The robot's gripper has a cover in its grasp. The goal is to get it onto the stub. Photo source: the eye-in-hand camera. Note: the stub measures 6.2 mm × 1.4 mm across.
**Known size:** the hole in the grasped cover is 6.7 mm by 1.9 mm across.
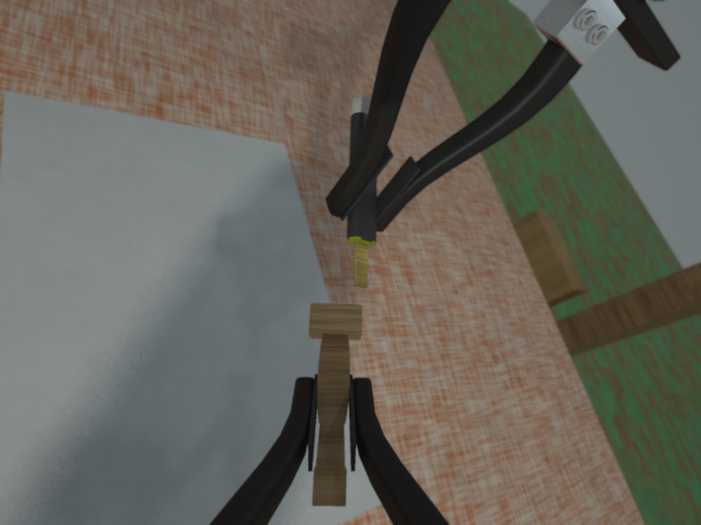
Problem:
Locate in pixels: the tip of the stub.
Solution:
(360, 287)
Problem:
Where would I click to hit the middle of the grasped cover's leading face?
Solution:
(336, 307)
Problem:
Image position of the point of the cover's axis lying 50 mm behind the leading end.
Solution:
(330, 460)
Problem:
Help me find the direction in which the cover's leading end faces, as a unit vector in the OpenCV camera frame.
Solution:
[0.02, -0.94, 0.33]
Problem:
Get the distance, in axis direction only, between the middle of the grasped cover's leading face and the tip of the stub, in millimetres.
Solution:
8.6 mm
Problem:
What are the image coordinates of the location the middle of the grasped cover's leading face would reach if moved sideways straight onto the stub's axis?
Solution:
(359, 309)
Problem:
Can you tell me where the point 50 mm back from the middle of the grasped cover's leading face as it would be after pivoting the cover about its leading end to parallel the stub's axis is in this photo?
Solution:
(330, 460)
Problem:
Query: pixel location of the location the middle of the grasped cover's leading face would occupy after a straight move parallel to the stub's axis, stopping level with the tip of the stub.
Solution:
(337, 284)
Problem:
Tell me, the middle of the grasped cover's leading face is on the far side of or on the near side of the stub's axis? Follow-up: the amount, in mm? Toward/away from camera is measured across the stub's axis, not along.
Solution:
near side, 2.1 mm
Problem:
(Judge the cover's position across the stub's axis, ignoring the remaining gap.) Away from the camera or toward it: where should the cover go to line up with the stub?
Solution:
Away from it
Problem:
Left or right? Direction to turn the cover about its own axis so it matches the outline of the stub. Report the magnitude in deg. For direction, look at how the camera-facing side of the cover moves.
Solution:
right, 32°
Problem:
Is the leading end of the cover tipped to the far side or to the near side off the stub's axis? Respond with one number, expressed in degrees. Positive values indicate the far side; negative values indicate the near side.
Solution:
0
